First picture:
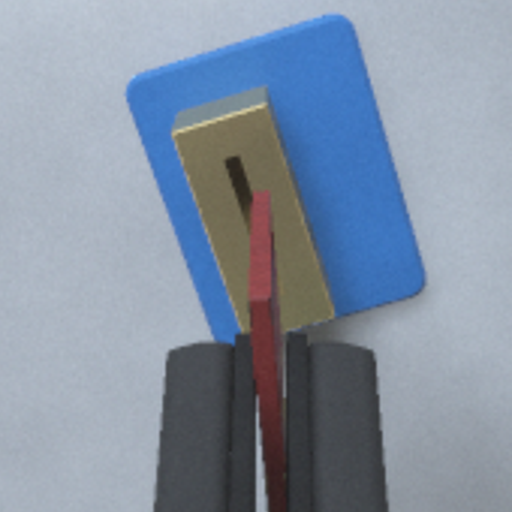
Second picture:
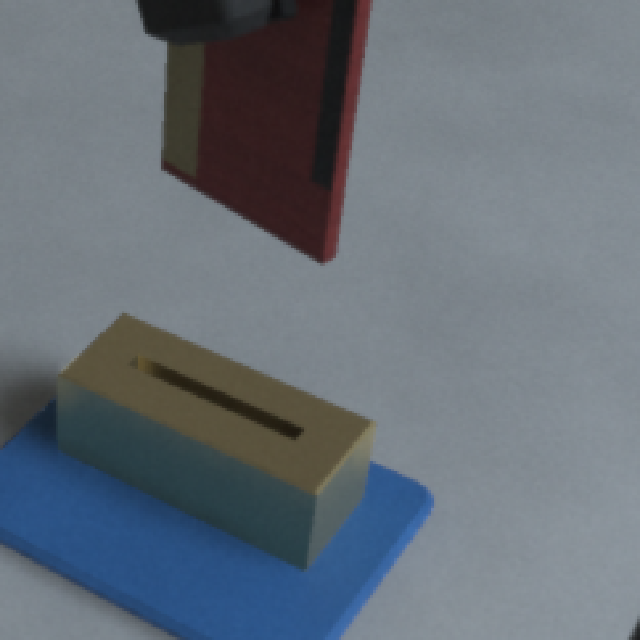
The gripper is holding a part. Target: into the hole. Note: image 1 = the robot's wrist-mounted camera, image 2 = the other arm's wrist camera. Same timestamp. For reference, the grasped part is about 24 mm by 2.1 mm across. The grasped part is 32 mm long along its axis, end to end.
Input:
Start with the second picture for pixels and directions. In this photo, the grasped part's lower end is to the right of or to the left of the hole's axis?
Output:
Right

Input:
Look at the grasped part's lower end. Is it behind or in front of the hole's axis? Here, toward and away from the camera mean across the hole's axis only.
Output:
In front

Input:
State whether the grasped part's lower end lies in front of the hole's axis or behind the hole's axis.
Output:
In front

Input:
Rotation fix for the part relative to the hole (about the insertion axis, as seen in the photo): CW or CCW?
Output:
CCW

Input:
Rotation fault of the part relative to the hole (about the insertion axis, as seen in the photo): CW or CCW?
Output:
CW

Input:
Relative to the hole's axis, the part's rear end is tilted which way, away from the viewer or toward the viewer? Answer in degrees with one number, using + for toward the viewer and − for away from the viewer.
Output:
0

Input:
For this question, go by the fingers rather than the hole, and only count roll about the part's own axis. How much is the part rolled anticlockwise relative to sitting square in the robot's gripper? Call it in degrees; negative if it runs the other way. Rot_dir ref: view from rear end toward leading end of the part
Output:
4
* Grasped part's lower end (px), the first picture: x=269, y=281
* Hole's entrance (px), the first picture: x=255, y=228
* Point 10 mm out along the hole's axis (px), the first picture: x=254, y=251
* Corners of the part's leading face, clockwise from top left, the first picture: x=252, y=190, x=269, y=189, x=284, y=366, x=268, y=367
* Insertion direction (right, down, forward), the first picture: [0.00, -0.29, 0.96]
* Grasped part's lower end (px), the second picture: x=245, y=213
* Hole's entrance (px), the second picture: x=214, y=396
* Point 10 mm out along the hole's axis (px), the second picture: x=219, y=335
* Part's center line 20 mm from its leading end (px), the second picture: x=259, y=51
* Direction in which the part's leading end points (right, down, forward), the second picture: [0.01, 0.75, 0.66]
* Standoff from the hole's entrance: 32 mm
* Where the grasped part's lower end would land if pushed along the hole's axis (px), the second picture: x=225, y=422
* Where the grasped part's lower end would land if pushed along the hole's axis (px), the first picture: x=268, y=201
